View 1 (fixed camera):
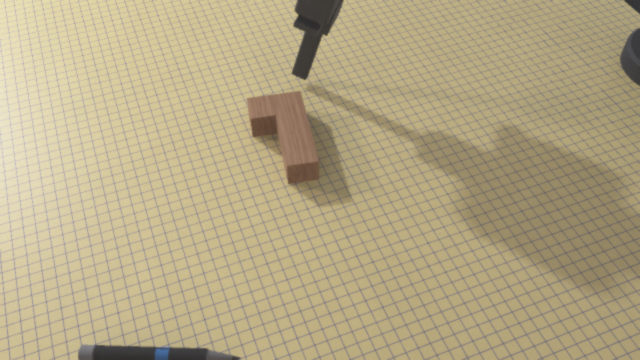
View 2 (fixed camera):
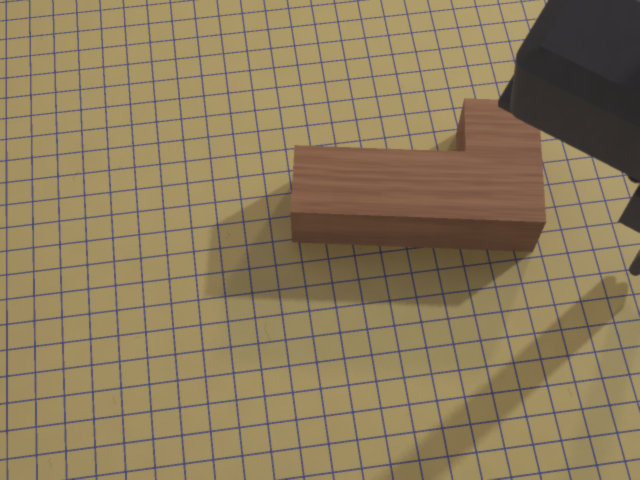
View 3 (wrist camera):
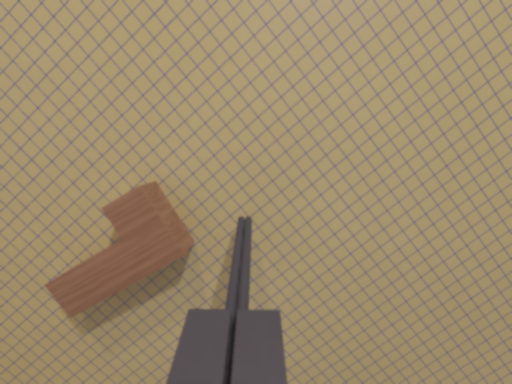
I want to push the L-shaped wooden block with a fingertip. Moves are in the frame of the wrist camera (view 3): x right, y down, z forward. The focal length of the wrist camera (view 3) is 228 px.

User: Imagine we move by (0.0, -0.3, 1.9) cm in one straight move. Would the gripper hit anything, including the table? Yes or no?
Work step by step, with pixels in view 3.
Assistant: Path of the gripper's tip: (245, 225) to (246, 216)
Height above the table: 0.8 cm to -1.1 cm
After 0.7 cm, a finger hits the table at (242, 230).
Answer: Yes

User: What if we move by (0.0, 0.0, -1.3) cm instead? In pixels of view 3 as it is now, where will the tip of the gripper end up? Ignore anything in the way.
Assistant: (243, 228)
